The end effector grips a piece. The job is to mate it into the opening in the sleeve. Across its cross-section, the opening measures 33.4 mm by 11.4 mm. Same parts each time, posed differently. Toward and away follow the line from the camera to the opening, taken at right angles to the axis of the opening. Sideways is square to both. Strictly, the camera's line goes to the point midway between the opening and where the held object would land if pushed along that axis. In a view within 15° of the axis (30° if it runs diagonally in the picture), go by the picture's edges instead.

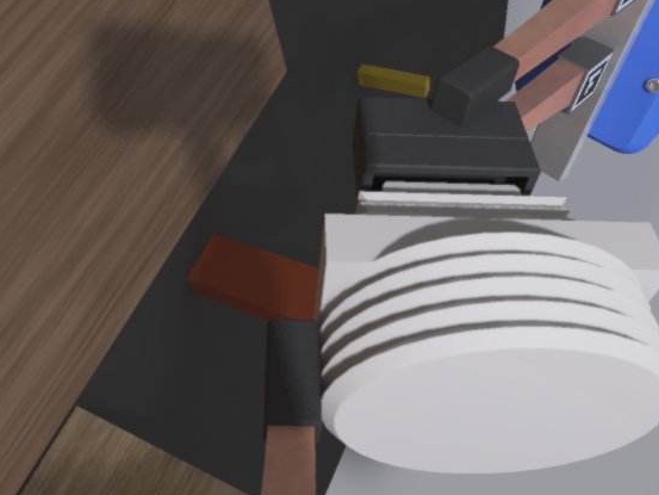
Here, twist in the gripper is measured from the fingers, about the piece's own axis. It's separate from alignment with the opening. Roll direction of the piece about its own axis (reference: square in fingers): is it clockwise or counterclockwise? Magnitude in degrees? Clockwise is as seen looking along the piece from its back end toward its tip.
0 deg
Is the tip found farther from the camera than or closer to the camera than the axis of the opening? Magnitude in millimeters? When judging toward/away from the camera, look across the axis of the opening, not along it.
0.0 mm
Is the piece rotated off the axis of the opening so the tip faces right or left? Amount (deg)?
0 deg
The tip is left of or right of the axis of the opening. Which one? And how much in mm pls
0.0 mm
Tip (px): (446, 194)
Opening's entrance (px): (446, 193)

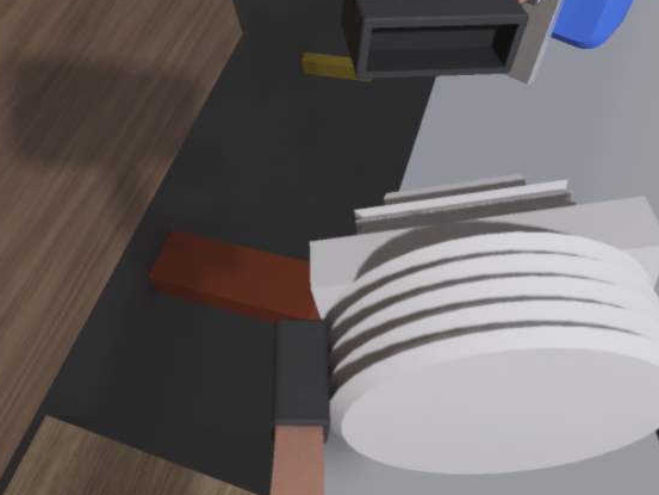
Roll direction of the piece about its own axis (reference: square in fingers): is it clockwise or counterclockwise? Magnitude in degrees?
Counterclockwise, 14 deg
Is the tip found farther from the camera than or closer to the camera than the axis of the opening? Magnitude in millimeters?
Farther, 15.7 mm
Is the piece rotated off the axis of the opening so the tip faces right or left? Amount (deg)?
Right, 5 deg
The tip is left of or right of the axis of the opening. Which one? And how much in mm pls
Left, 9.8 mm
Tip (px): (451, 194)
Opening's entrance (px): (440, 48)

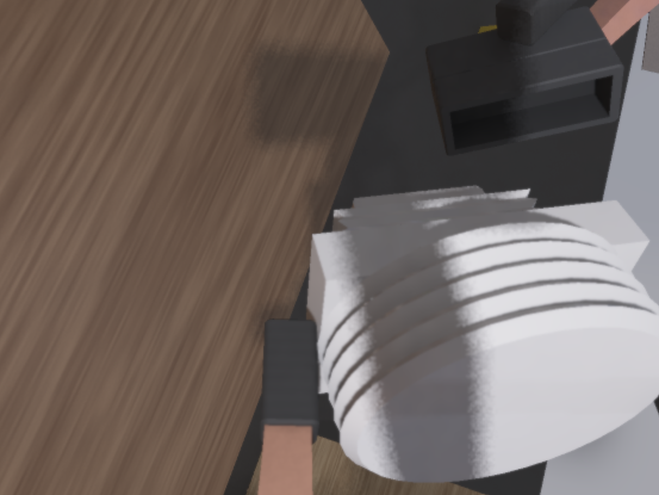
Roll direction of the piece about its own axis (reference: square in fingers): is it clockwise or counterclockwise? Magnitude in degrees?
0 deg
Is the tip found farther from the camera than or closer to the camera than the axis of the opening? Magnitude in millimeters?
Farther, 3.1 mm
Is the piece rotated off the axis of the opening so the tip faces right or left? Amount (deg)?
Left, 12 deg
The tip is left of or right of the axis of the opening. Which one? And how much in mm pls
Left, 28.5 mm
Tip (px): (413, 203)
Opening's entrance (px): (529, 114)

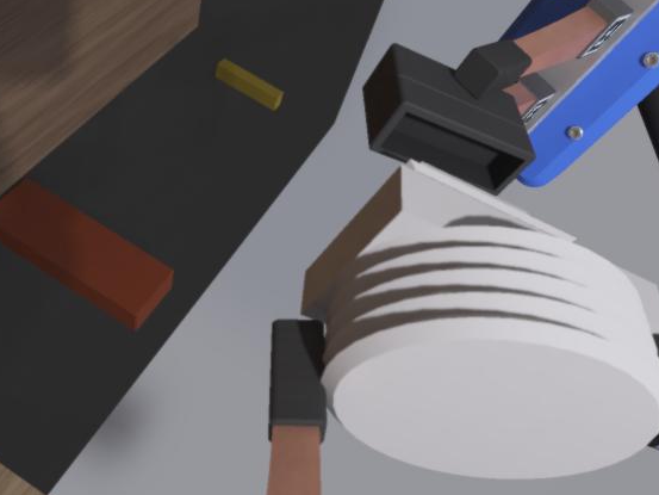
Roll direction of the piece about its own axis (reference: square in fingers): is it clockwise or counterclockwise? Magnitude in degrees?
Clockwise, 25 deg
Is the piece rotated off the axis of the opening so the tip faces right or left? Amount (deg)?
Right, 5 deg
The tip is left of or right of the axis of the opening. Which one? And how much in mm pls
Right, 0.3 mm
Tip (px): (465, 196)
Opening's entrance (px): (453, 153)

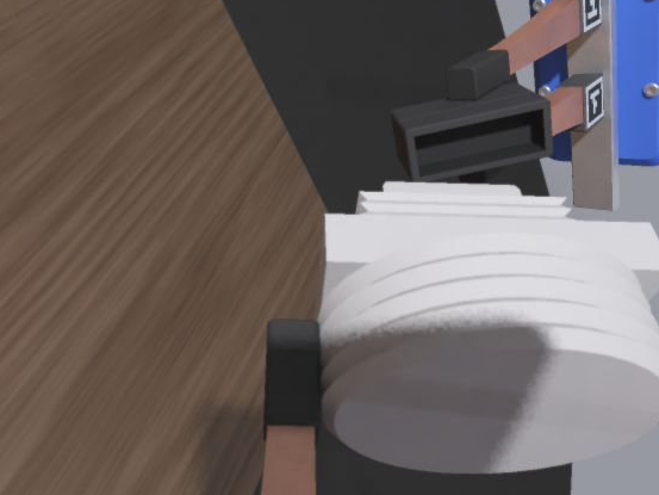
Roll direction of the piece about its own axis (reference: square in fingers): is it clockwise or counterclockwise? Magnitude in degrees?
0 deg
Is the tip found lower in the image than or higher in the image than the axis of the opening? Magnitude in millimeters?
Lower, 3.2 mm
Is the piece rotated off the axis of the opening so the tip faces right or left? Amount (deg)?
Right, 1 deg
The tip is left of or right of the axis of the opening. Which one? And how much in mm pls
Left, 15.7 mm
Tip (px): (446, 194)
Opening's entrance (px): (480, 143)

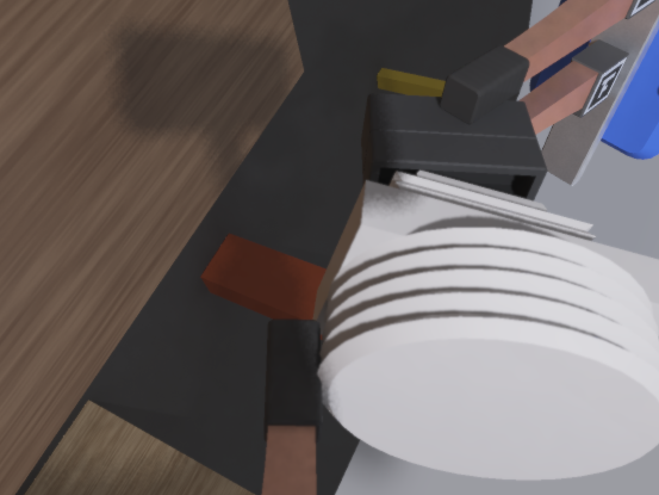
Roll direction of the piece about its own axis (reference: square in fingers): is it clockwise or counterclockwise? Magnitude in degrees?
Clockwise, 11 deg
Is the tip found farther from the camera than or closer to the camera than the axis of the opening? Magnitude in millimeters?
Farther, 1.8 mm
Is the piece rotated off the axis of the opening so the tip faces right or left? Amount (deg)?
Right, 6 deg
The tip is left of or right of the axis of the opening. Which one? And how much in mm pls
Right, 4.3 mm
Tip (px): (474, 197)
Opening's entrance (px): (452, 190)

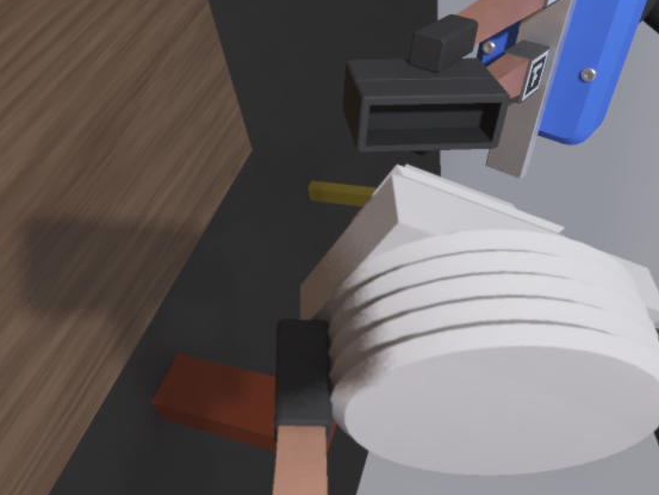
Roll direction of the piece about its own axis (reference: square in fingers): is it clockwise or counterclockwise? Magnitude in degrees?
Clockwise, 23 deg
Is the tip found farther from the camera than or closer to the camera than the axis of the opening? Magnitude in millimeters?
Farther, 0.7 mm
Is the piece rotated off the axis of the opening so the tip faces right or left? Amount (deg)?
Right, 11 deg
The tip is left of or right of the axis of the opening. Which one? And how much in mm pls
Left, 4.1 mm
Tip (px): (451, 194)
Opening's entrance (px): (432, 124)

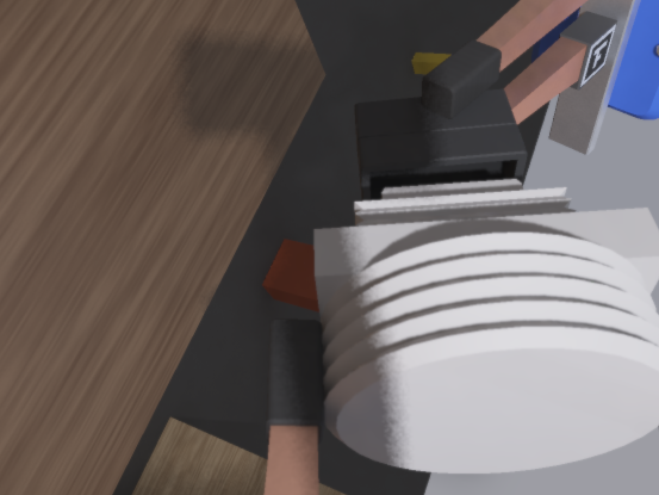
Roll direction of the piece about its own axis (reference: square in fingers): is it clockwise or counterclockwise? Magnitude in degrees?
Counterclockwise, 8 deg
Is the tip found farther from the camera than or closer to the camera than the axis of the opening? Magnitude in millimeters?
Closer, 5.5 mm
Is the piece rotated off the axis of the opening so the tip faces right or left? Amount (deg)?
0 deg
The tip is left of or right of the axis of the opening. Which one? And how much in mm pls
Right, 1.0 mm
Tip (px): (448, 194)
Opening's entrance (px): (441, 183)
